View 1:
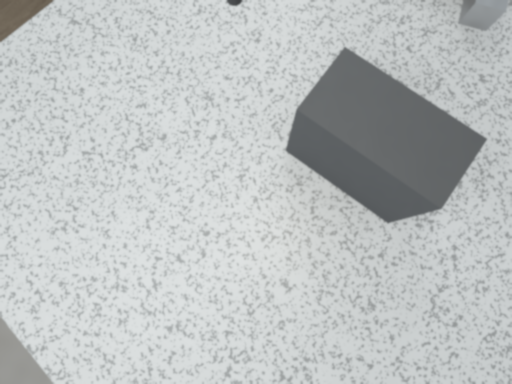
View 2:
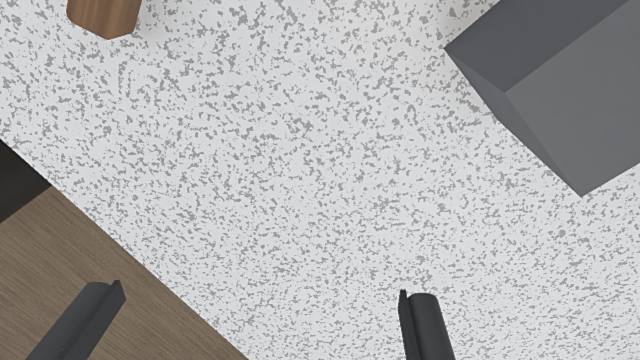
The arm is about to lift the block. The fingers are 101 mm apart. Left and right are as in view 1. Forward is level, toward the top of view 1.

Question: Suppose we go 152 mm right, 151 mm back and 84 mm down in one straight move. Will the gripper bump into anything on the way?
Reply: Yes.
